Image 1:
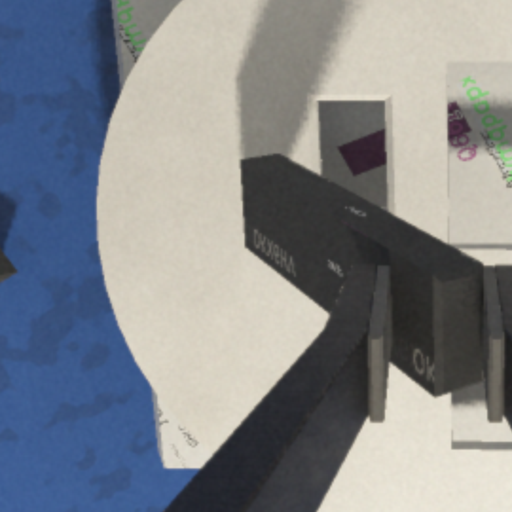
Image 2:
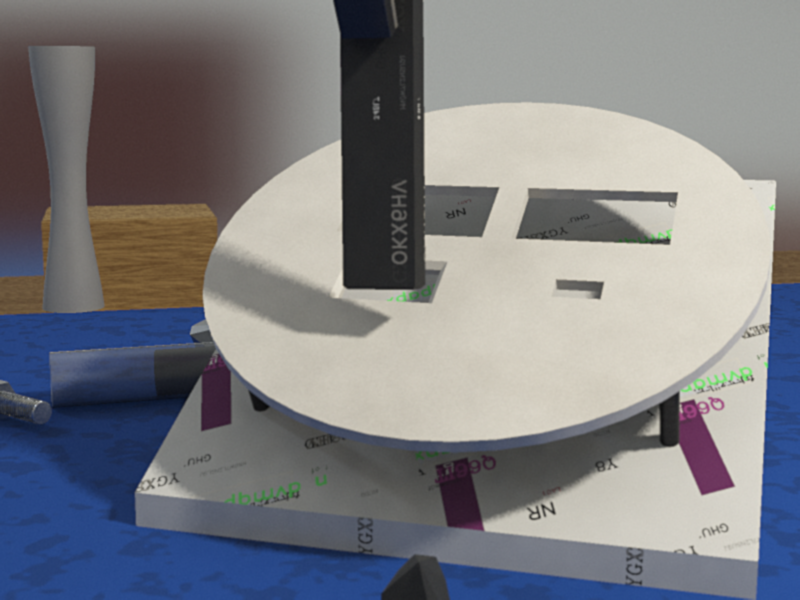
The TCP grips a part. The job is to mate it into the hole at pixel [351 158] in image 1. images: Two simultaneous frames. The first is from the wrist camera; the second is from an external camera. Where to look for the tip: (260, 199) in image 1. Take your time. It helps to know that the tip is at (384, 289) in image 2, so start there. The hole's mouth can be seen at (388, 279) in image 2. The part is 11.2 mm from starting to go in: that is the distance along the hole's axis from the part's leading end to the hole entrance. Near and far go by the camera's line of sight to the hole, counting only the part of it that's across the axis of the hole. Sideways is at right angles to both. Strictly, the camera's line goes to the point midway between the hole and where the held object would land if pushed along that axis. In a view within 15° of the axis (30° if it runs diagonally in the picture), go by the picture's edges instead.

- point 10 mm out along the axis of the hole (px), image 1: (345, 172)
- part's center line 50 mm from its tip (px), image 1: (370, 271)
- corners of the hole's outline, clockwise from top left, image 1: (315, 102), (383, 102), (387, 212), (320, 211)
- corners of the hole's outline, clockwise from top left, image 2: (352, 260), (440, 264), (427, 298), (336, 293)
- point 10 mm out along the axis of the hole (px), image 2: (383, 249)
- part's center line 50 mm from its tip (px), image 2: (382, 91)
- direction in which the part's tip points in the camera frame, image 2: [0.01, 1.00, 0.06]
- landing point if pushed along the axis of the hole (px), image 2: (390, 322)
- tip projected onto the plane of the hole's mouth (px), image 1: (271, 181)
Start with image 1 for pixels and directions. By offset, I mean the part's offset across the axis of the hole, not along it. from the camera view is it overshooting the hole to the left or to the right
to the left
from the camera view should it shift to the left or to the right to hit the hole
to the right
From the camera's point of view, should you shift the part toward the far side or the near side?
The near side
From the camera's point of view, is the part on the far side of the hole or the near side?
The far side
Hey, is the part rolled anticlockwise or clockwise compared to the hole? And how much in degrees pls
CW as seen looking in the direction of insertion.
clockwise, 1°
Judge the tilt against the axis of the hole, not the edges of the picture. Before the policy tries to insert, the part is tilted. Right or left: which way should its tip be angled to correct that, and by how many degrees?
Right, 28 degrees
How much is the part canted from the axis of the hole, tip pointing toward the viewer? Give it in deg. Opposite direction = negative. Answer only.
-21
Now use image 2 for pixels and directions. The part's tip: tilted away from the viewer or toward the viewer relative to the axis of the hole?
toward
